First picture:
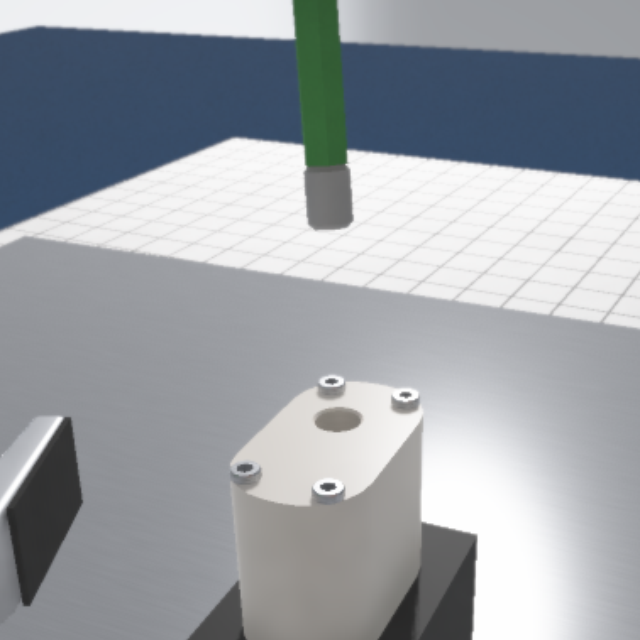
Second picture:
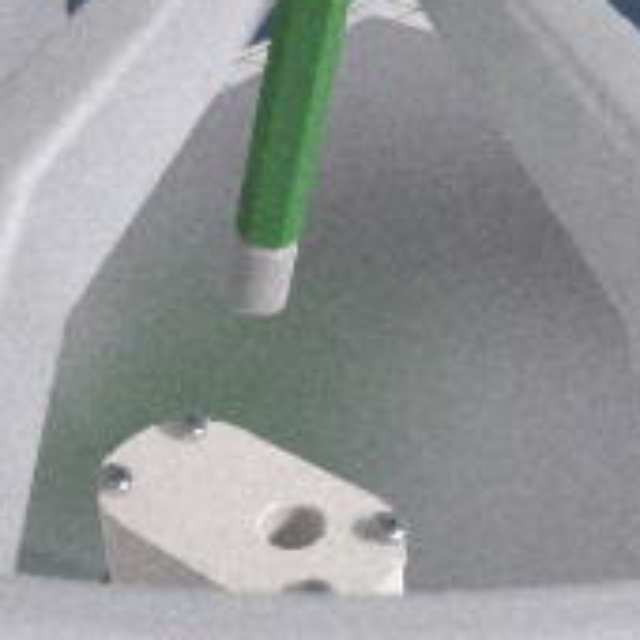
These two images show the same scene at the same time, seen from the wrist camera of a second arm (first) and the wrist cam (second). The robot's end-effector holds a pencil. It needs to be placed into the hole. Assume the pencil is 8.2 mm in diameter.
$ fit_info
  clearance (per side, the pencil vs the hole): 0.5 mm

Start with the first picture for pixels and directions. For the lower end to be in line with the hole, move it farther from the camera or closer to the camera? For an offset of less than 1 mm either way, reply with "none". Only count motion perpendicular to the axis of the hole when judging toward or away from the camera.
Farther
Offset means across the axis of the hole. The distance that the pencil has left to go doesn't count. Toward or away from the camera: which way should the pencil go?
Away from the camera
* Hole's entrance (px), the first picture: (337, 419)
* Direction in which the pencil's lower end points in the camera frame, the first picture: [0.07, 0.95, 0.31]
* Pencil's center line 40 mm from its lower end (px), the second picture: (309, 23)
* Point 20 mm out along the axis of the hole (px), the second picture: (290, 427)
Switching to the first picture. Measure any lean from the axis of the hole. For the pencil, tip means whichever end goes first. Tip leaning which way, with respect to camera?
Toward the camera.
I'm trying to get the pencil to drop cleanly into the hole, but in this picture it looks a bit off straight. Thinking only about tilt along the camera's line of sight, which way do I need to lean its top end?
Toward the camera
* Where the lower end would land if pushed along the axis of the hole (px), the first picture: (337, 430)
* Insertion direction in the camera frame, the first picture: [0.03, 0.88, 0.47]
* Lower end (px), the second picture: (252, 301)
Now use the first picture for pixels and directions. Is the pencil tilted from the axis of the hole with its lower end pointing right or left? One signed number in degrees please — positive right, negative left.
+2
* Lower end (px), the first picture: (330, 227)
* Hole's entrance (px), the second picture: (291, 524)
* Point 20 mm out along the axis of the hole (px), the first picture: (335, 327)
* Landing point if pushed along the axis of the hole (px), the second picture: (259, 518)
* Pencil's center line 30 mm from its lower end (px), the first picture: (318, 48)
